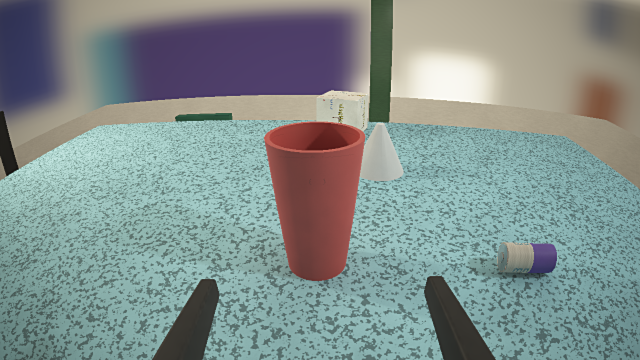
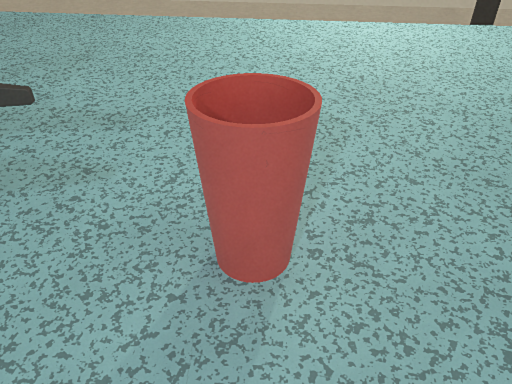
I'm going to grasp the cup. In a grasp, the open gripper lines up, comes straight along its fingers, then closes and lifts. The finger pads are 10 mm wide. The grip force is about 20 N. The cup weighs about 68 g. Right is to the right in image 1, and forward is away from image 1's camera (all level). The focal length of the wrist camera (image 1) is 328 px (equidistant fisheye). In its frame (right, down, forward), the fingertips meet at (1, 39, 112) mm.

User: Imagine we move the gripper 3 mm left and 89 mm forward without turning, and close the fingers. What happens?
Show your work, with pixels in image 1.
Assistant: Open fingertips: (252, 180) and (380, 178)
Their height above the table: 97 mm
Way in: clear.
Between the pads: nothing. They close 9 mm short of it.
Answer: The fingers miss it, and close on air.
